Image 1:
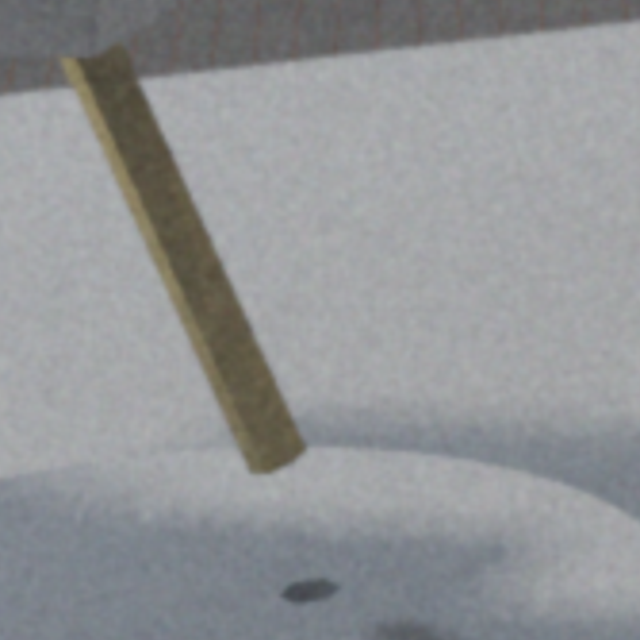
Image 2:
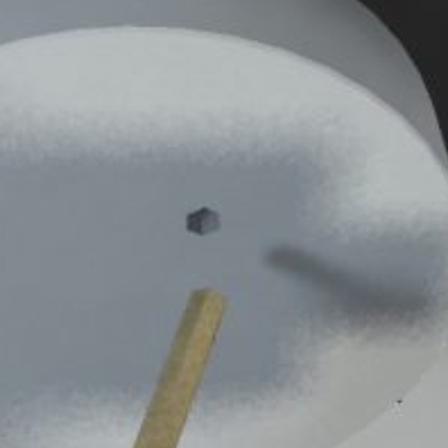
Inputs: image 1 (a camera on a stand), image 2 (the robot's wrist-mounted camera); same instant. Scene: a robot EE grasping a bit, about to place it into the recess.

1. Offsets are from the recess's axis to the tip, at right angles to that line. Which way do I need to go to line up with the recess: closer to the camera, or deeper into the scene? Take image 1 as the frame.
Deeper into the scene.

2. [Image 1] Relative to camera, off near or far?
Near

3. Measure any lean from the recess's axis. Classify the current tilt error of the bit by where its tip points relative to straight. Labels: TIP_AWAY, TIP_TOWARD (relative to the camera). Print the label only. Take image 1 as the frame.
TIP_TOWARD

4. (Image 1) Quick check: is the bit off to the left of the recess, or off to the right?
It's off to the left.

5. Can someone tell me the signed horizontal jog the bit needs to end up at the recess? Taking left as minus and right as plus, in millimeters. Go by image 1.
+0.9 mm

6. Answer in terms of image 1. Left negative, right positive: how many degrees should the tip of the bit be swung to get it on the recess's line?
-16°

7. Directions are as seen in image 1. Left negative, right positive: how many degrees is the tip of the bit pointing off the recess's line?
16°
